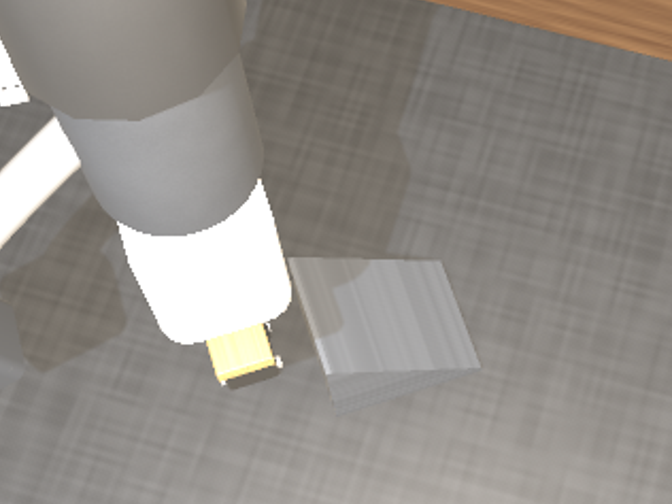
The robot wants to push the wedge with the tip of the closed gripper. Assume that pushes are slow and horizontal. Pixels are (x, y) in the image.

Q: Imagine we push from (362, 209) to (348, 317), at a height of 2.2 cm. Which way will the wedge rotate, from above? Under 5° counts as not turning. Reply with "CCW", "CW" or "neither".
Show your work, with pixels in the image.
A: In the image, it goes mostly down.
The center of mass is at (366, 330). Projected to the push's height, it's at (365, 323).
The push's line passes left of the center of mass.
Pushing down, left of the center of mass, turns it counterclockwise.
Answer: CCW
